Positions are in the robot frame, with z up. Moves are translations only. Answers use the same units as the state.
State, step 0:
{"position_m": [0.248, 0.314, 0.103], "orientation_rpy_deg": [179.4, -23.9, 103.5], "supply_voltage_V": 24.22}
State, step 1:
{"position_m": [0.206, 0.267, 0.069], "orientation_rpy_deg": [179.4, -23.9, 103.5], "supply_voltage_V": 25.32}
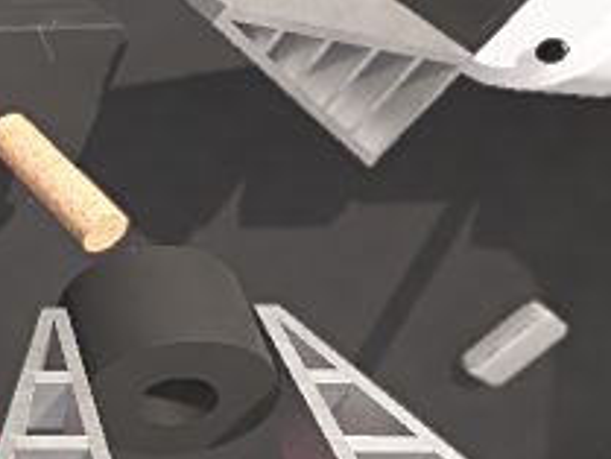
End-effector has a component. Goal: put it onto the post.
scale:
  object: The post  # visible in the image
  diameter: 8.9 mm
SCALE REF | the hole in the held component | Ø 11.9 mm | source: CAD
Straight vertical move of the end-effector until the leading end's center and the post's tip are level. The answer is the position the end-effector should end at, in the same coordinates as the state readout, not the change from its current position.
[0.206, 0.267, 0.053]
